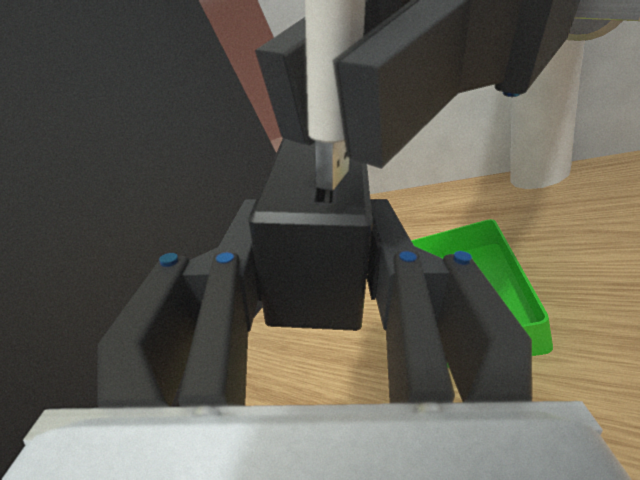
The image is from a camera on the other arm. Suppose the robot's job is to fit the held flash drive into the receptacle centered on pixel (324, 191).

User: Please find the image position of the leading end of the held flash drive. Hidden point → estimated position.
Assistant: (332, 178)

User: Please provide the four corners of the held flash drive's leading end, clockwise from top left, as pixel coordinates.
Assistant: (333, 168), (348, 170), (332, 191), (315, 187)

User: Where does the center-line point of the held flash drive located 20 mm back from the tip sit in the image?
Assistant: (334, 96)

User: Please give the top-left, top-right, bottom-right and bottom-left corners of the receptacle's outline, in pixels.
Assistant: (317, 181), (334, 182), (332, 203), (314, 202)

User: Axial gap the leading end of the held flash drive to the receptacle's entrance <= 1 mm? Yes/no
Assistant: no

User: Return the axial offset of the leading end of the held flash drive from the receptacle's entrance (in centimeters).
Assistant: 0.88

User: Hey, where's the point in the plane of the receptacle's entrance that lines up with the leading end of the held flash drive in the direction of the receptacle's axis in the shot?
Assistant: (332, 208)

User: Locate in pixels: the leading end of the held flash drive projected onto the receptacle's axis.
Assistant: (324, 163)

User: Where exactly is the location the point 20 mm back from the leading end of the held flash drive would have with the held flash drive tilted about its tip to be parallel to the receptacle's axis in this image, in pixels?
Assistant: (334, 96)

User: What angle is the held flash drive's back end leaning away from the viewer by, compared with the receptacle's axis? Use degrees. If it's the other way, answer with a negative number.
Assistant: 0

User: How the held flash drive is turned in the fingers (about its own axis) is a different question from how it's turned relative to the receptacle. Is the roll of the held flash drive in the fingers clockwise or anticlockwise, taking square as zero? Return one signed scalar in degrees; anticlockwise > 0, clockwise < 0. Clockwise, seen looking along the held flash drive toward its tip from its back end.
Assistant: +17

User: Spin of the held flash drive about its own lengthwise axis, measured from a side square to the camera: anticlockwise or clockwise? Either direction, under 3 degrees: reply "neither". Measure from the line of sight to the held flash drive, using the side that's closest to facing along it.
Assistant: clockwise

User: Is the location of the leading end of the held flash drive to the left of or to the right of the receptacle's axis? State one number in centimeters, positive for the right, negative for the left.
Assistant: +0.23

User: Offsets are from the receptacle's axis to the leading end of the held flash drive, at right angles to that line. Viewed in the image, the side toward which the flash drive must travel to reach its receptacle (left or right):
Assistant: Left

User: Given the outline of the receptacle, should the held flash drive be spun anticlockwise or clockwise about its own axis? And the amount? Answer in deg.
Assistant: 19 degrees anticlockwise

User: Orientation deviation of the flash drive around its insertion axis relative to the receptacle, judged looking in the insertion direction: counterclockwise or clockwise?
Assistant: clockwise

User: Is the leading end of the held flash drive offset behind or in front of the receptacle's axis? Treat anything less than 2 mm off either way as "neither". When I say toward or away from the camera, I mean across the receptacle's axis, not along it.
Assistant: in front
